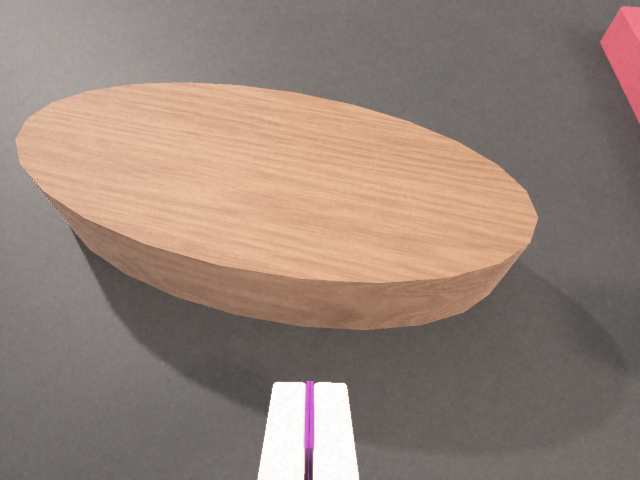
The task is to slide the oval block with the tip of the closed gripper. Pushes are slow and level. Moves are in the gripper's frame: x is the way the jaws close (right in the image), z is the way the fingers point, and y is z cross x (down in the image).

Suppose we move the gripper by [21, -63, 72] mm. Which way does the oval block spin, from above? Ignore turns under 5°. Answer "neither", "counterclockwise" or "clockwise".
counterclockwise

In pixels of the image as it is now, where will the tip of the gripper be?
[362, 171]

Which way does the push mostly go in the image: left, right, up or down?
up

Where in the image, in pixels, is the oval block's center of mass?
[267, 197]
